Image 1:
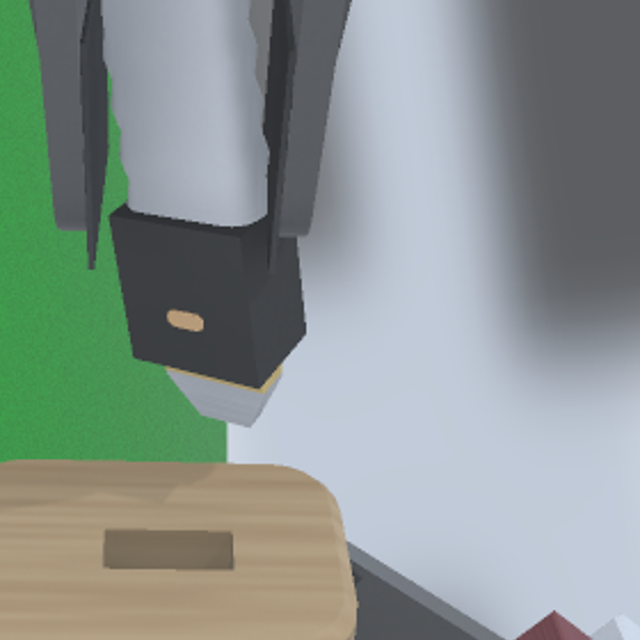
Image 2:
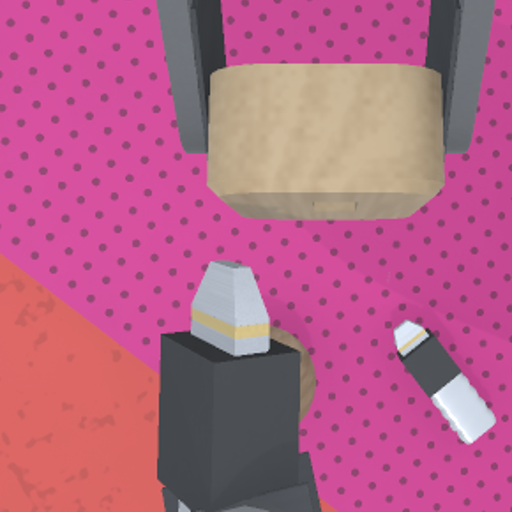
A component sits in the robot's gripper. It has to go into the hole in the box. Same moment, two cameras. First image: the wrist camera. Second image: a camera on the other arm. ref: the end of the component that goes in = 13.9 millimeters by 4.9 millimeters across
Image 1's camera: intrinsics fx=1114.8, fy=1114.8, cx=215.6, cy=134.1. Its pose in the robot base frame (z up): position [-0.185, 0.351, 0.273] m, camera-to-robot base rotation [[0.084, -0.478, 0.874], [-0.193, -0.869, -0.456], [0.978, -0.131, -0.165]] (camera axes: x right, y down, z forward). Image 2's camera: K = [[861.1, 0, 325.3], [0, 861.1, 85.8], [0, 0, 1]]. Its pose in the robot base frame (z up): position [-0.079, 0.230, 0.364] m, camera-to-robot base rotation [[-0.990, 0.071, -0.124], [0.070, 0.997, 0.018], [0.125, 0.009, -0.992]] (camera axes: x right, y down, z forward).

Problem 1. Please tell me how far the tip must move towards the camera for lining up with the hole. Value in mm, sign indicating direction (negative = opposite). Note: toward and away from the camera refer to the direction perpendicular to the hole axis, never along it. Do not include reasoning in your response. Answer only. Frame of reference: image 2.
-6.7

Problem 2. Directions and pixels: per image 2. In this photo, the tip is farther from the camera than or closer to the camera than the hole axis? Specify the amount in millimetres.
6.7 mm closer

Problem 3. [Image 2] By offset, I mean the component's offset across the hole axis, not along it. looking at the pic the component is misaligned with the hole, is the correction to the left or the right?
to the right

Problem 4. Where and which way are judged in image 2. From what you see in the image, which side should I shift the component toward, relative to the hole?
The right

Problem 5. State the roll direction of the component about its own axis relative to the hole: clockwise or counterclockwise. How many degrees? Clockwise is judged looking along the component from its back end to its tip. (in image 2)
32 deg clockwise

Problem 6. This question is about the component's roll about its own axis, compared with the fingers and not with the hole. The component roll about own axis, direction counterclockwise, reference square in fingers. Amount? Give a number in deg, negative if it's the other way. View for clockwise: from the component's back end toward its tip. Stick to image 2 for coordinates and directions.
-31

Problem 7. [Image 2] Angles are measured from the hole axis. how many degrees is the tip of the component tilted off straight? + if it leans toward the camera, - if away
+10°

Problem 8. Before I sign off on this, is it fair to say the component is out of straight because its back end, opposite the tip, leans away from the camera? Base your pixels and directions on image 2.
Yes

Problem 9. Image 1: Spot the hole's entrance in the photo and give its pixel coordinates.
(168, 549)

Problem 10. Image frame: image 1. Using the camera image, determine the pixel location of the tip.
(230, 415)

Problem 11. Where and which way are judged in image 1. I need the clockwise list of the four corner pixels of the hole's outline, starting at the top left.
(104, 528), (232, 531), (234, 570), (101, 568)

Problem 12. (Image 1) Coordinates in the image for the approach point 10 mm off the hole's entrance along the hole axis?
(171, 481)

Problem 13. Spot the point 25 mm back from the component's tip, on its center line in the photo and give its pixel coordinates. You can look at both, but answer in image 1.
(205, 241)

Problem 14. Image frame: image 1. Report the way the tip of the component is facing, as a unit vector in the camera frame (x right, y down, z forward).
[0.12, 0.92, 0.38]

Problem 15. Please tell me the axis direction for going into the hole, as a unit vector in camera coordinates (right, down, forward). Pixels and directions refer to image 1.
[-0.05, 0.92, 0.39]

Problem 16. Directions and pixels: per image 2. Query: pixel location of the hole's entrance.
(335, 206)

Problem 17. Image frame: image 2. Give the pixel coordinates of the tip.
(230, 264)

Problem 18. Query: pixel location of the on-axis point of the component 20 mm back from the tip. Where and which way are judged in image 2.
(226, 414)

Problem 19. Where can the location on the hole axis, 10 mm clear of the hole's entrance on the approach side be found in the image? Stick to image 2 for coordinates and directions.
(335, 276)

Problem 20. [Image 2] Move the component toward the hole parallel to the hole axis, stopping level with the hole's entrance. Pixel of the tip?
(231, 202)

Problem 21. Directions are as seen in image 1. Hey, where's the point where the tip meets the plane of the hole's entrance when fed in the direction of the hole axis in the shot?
(226, 468)

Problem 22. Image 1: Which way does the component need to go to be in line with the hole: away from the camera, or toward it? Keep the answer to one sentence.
It needs to go toward the camera.

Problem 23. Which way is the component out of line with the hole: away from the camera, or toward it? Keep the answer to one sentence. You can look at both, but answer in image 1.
It is out of line away from the camera.

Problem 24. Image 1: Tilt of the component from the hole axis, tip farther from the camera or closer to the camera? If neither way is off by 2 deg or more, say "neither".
neither

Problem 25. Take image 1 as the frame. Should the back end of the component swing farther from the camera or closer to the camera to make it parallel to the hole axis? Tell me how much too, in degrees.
0 deg
